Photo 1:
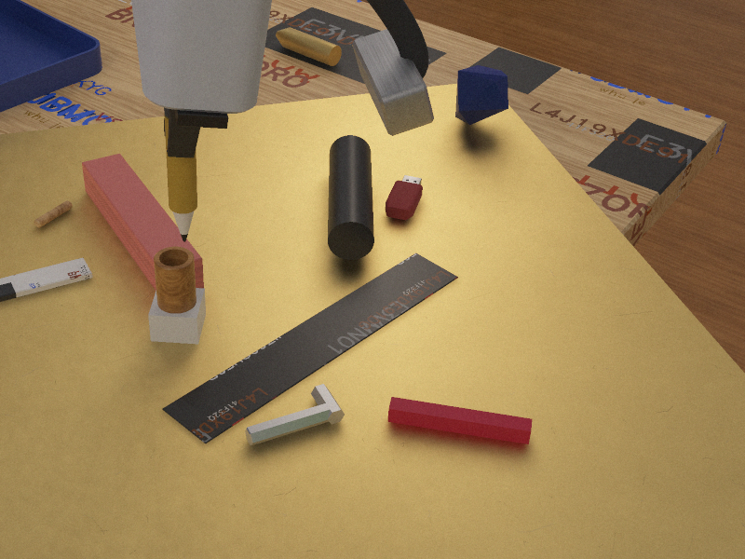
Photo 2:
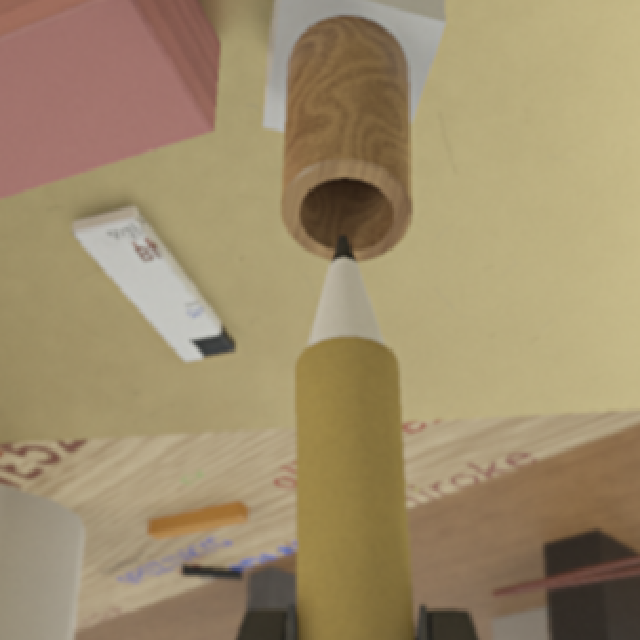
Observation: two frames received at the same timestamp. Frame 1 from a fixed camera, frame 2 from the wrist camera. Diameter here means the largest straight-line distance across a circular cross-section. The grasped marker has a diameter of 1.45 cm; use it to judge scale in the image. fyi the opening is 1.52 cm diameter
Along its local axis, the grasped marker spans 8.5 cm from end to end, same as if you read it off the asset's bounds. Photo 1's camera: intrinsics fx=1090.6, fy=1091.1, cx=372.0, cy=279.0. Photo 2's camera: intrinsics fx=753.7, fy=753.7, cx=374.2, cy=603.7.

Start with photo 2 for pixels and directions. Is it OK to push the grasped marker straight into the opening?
Not yet. Swing the grasped marker's rear end 2.2 degrees to the left, pivoting on its leading end. Shift the grasped marker 0.5 mm to the right and 6.1 mm further from the camera. Then slide it straight in.
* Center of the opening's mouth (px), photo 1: (173, 257)
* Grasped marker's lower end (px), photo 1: (184, 241)
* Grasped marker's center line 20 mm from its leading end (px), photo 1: (183, 210)
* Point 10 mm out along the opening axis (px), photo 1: (172, 242)
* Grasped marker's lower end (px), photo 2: (342, 238)
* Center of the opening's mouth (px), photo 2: (346, 216)
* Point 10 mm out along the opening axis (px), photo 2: (345, 268)
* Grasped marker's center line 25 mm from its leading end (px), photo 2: (347, 382)
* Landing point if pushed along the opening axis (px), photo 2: (343, 185)
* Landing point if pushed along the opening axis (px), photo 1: (185, 256)

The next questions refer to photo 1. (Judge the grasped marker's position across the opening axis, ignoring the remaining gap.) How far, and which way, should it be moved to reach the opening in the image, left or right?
6.1 mm left

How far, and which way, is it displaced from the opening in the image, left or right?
6.1 mm right
